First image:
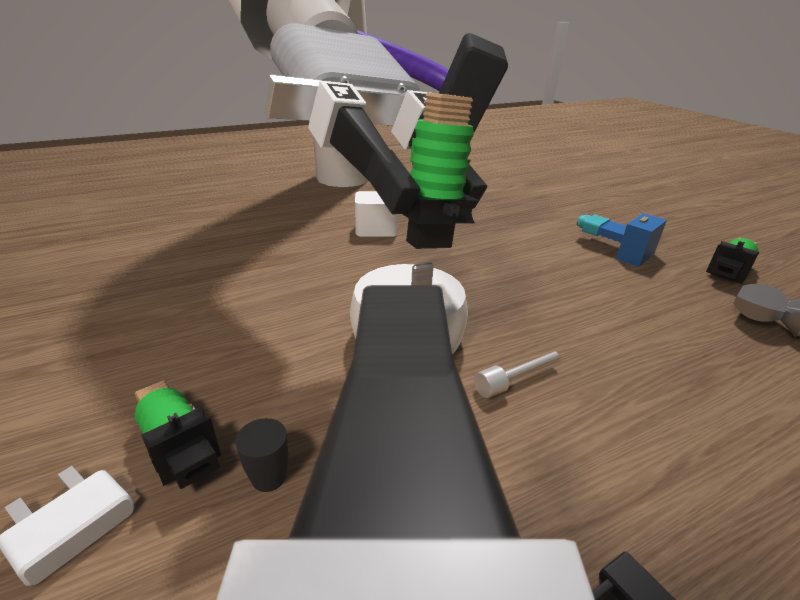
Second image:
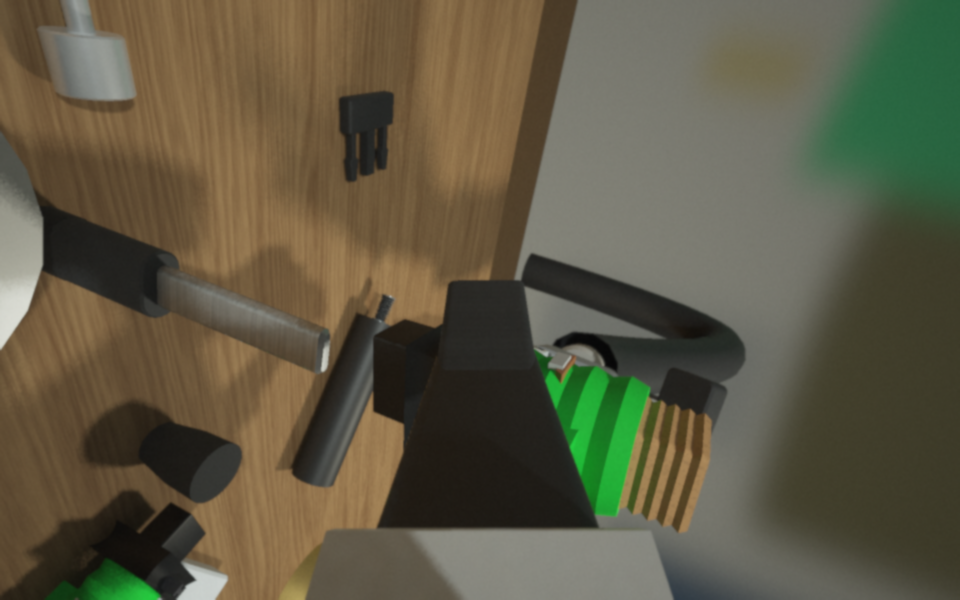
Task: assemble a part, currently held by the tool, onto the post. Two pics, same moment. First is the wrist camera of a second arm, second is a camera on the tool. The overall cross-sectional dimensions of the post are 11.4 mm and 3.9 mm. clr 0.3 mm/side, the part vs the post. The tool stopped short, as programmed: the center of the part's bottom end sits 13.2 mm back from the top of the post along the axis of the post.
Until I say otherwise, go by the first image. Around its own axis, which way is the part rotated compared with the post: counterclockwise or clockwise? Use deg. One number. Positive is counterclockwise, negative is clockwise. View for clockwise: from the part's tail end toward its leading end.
3
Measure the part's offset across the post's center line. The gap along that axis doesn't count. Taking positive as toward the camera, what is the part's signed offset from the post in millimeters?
+4.5 mm
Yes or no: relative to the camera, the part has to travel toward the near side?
No
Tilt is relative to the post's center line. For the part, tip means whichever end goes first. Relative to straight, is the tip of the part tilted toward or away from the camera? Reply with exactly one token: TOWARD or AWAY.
TOWARD
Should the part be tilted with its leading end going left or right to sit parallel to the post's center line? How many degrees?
4° right
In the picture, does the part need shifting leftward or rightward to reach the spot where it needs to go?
It needs shifting leftward.
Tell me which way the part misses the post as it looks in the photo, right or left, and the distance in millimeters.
Right, 2.1 millimeters
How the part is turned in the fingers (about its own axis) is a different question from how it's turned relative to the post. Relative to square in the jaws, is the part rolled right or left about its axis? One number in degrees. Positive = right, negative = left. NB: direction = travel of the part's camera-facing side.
-12
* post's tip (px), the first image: [423, 264]
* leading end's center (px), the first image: [428, 244]
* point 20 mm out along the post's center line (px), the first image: [425, 227]
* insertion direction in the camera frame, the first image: [-0.03, 0.83, 0.56]
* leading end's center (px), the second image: [389, 364]
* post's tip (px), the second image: [325, 353]
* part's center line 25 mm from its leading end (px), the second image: [488, 399]
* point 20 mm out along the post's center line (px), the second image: [404, 385]
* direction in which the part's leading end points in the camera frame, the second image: [-0.89, -0.23, 0.40]
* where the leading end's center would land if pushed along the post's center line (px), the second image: [339, 344]
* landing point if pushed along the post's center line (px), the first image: [426, 268]
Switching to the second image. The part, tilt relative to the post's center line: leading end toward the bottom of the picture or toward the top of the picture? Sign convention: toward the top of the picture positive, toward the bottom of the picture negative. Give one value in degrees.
-2
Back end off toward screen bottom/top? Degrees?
Toward screen top, 2°
